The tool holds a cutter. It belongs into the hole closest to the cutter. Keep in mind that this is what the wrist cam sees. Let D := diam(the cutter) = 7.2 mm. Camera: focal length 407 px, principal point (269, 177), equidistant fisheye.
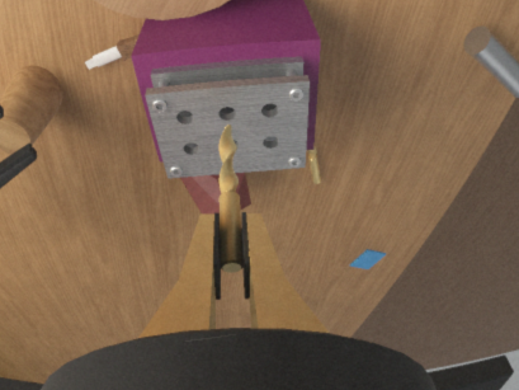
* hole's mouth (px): (227, 113)
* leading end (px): (227, 131)
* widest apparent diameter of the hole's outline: 17 px
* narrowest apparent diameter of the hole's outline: 14 px
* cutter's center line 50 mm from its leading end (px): (230, 229)
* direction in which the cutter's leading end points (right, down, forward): [-0.09, -0.72, 0.68]
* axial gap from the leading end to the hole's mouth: 12 mm
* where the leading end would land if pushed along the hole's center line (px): (227, 113)
